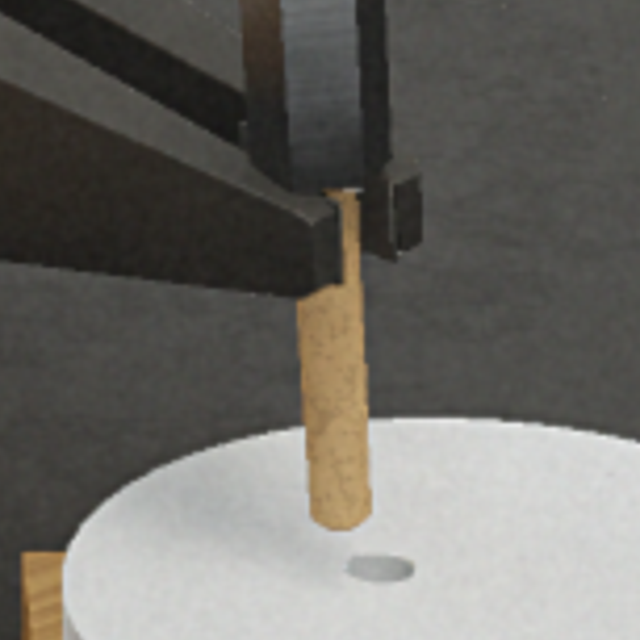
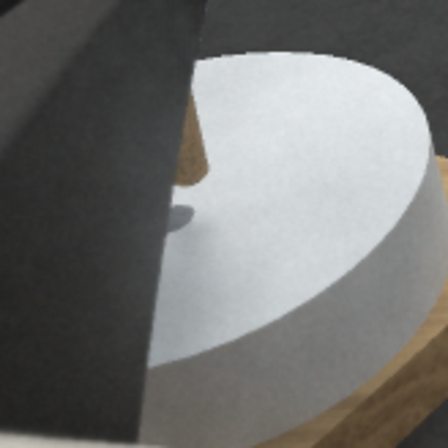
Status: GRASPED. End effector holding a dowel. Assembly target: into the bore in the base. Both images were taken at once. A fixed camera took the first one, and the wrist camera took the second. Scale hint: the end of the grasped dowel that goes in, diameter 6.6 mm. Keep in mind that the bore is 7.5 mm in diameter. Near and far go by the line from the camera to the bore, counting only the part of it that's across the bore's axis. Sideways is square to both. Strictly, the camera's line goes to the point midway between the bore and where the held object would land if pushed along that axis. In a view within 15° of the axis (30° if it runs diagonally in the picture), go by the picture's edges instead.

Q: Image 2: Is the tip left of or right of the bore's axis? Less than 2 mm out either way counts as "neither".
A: Right
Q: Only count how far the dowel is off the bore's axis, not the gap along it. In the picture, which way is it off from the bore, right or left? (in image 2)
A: right
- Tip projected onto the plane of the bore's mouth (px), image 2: (202, 217)
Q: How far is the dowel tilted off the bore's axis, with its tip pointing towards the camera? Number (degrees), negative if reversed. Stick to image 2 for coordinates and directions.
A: -3
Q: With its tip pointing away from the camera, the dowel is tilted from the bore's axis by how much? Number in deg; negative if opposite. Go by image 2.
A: 3
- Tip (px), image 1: (341, 520)
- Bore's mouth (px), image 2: (169, 218)
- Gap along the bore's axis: 6.9 mm
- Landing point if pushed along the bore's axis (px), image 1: (339, 579)
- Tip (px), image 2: (188, 178)
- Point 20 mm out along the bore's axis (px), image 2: (125, 101)
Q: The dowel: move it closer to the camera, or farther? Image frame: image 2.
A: Farther
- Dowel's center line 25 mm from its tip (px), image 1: (329, 307)
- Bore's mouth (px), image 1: (380, 566)
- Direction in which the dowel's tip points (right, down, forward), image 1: [0.07, 0.87, 0.48]
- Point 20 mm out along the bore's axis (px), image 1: (388, 395)
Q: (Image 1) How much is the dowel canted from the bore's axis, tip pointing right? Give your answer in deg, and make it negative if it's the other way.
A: 5
